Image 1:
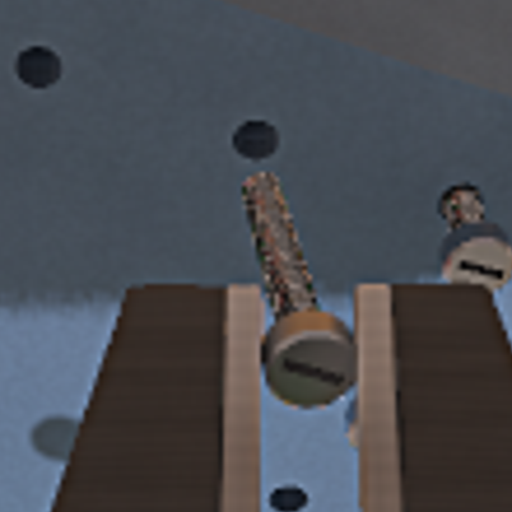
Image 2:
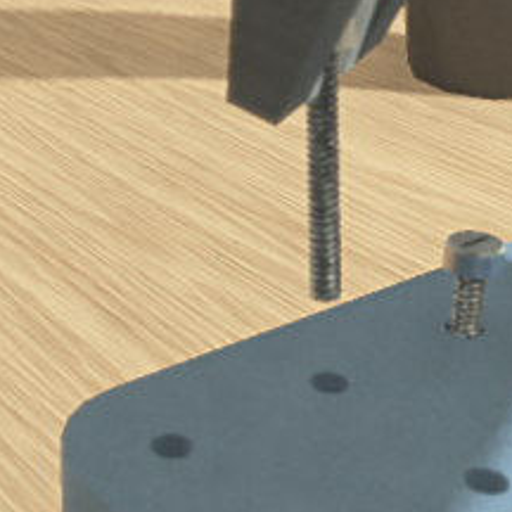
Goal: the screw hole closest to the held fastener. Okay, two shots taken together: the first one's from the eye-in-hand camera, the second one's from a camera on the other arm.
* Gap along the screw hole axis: 8.7 mm
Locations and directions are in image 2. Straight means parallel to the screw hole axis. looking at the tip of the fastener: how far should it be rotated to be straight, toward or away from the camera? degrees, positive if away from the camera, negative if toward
+6°
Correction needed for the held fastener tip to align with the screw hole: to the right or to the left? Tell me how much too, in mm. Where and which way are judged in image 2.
Right, 1.0 mm
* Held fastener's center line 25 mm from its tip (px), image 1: [312, 369]
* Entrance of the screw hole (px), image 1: [256, 140]
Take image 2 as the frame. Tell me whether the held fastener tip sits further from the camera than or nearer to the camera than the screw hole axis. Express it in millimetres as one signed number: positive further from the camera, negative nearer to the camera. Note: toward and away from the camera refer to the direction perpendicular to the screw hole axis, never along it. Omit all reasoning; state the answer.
0.3
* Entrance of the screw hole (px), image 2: [329, 382]
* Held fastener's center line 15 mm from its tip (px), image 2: [322, 134]
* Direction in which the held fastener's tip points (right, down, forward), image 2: [0.07, 0.96, 0.28]
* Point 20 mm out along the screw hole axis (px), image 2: [346, 182]
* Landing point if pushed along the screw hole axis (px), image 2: [319, 379]
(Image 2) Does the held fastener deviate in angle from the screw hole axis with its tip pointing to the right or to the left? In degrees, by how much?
Right, 5°
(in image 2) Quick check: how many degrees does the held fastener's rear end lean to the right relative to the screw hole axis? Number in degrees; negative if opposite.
-5
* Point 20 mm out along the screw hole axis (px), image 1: [270, 291]
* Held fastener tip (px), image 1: [261, 188]
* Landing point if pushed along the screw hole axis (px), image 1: [255, 129]
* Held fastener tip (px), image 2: [325, 296]
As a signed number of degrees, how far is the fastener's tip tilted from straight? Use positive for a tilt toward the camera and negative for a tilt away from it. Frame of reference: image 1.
-7°
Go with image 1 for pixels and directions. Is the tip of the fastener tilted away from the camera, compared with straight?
Yes
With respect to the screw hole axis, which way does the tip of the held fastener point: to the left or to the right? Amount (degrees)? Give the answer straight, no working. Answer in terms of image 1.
Left, 5°
